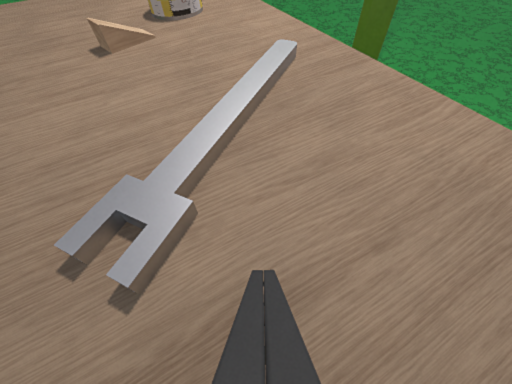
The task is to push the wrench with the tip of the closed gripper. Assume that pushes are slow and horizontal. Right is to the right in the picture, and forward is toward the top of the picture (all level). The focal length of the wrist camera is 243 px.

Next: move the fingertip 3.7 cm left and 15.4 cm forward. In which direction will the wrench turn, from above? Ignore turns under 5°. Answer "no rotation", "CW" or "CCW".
no rotation

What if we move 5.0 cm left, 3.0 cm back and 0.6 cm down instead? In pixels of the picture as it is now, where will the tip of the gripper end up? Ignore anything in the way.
(158, 348)

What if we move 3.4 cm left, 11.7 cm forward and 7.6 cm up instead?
(198, 28)

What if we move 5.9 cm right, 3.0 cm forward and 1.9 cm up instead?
(373, 209)
